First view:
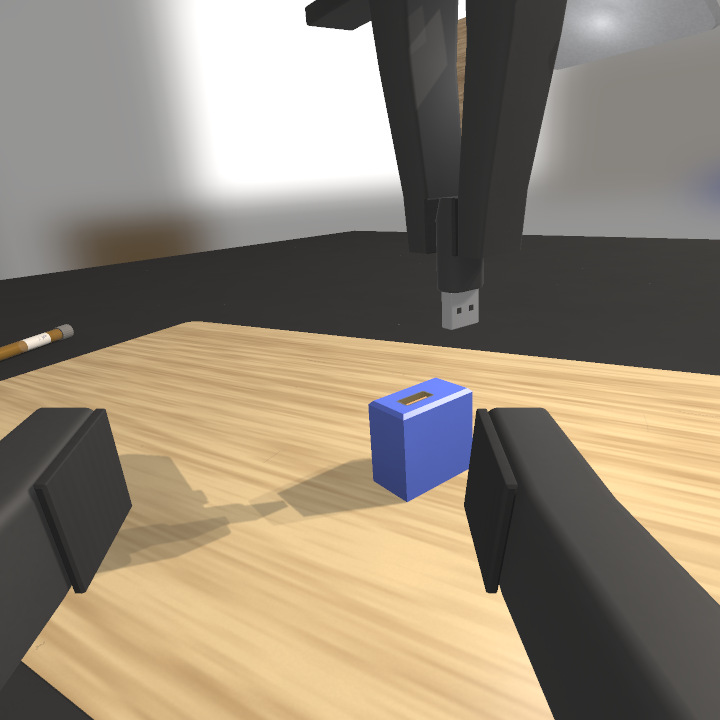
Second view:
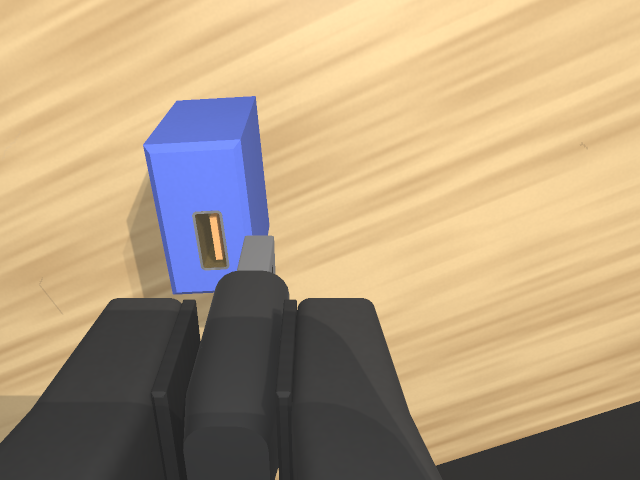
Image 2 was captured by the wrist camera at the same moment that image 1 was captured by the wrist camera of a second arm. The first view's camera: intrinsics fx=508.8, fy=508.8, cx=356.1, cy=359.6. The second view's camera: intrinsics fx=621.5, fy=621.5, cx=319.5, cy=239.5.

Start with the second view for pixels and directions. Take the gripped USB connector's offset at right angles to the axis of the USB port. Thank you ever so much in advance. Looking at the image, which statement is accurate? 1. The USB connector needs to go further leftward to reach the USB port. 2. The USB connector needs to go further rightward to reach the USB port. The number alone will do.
1
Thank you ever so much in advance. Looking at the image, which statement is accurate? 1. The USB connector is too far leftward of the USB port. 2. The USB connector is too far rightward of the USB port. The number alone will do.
2
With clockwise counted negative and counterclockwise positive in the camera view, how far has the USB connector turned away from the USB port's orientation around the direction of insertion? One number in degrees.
-3°
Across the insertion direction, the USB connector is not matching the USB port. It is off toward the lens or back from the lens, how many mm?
Toward the lens, 12.4 mm.
